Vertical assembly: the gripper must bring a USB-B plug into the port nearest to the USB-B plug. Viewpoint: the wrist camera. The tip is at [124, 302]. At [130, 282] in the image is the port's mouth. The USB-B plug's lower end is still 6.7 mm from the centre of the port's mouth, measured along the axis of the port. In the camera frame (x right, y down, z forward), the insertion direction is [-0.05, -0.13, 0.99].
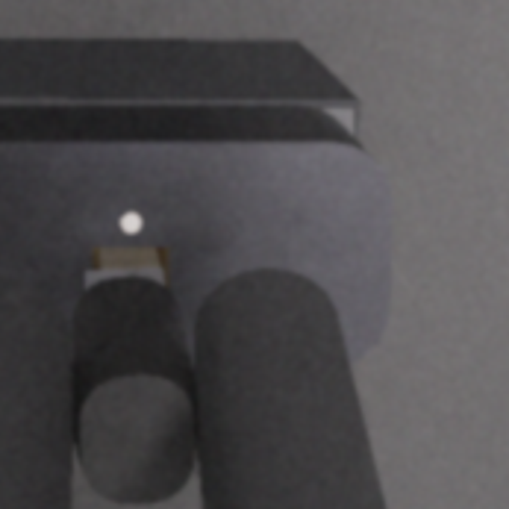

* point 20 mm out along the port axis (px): [137, 337]
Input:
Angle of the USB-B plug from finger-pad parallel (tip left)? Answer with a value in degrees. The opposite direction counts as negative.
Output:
1
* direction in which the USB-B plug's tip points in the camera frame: [-0.05, -0.13, 0.99]
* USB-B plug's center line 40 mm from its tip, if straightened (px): [137, 439]
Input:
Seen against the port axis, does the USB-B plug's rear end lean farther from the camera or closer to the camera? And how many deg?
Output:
0°
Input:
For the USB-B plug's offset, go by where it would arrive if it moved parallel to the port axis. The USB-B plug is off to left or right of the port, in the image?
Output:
Left
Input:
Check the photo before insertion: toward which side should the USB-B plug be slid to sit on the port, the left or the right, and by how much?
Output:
The right, 1 mm
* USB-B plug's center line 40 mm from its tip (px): [137, 439]
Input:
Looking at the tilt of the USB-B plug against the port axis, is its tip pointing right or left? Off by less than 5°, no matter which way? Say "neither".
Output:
neither
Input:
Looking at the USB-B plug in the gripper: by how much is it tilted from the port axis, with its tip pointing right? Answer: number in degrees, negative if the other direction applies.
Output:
0
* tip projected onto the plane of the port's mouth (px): [122, 285]
